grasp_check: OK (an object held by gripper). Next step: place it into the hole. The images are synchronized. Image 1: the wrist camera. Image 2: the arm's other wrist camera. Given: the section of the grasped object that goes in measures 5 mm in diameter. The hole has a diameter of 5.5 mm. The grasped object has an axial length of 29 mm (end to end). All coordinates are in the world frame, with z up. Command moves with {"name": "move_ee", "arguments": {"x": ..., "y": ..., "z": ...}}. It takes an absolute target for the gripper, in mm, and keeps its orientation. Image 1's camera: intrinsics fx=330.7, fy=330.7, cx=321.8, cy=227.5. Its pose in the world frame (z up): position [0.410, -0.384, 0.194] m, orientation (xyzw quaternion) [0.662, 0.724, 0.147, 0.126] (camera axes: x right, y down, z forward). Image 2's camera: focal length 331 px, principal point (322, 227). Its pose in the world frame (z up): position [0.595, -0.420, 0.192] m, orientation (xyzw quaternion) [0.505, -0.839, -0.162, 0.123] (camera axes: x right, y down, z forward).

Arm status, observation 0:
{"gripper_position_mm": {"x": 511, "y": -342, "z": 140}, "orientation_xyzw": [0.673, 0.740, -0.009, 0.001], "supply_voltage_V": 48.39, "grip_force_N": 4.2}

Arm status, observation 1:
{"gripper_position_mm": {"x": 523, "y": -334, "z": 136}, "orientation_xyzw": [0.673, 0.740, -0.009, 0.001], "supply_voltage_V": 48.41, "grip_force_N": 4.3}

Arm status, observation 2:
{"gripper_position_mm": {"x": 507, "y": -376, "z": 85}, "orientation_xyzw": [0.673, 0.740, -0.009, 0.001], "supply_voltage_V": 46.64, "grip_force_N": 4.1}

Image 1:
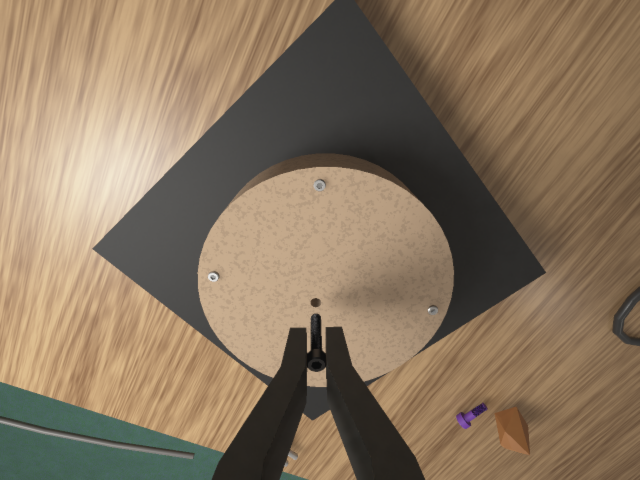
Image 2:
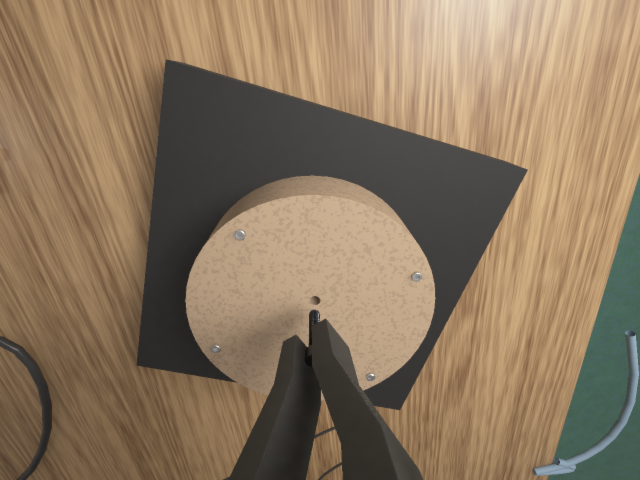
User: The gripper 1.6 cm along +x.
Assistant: {"name": "move_ee", "arguments": {"x": 523, "y": -376, "z": 85}}
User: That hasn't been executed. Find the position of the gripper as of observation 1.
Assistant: {"x": 523, "y": -334, "z": 136}
